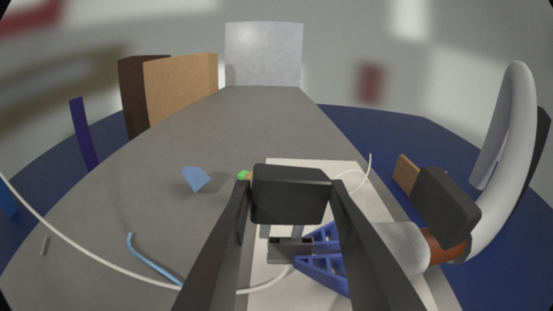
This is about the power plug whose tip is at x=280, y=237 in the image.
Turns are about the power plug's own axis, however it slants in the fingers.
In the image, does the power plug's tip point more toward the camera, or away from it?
Away
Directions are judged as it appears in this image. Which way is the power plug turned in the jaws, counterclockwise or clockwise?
Counterclockwise
